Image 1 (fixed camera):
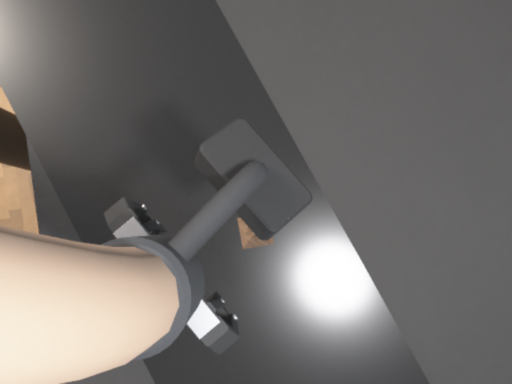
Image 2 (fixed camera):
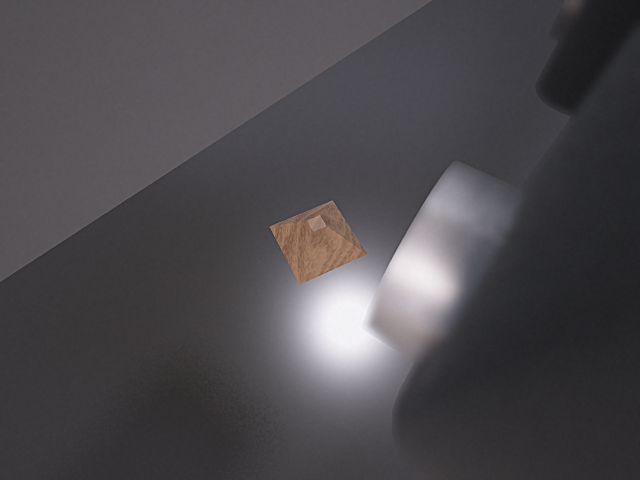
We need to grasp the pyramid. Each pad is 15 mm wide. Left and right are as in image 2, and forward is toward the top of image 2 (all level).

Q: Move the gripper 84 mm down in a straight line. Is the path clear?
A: Yes.
